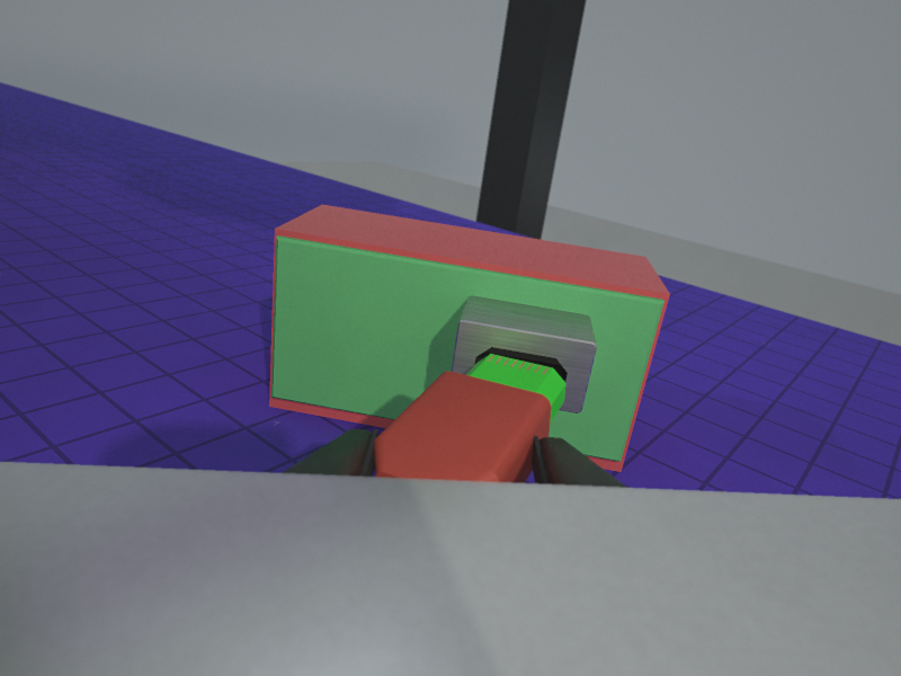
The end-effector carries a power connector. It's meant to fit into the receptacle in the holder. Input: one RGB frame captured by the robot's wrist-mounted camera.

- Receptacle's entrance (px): [520, 368]
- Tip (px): [520, 374]
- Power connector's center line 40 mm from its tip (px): [440, 476]
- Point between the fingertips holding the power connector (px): [455, 445]
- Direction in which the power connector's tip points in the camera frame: [0.45, -0.41, 0.80]
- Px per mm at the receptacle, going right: 4.3
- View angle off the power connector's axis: 35.4°
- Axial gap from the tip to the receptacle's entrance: 4 mm
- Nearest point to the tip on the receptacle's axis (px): [520, 374]
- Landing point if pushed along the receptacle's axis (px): [521, 368]
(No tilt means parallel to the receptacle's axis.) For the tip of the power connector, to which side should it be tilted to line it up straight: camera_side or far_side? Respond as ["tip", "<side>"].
["tip", "far_side"]
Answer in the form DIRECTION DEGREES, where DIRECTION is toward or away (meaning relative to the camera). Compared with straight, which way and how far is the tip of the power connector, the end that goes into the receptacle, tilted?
toward 6.3
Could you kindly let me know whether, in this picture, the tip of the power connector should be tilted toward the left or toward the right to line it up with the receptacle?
The tip should be tilted toward the left.
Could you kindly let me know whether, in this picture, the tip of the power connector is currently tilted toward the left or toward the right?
The tip is tilted toward the right.
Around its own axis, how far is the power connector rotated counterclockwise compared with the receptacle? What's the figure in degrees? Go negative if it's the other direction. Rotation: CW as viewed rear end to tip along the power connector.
6.0
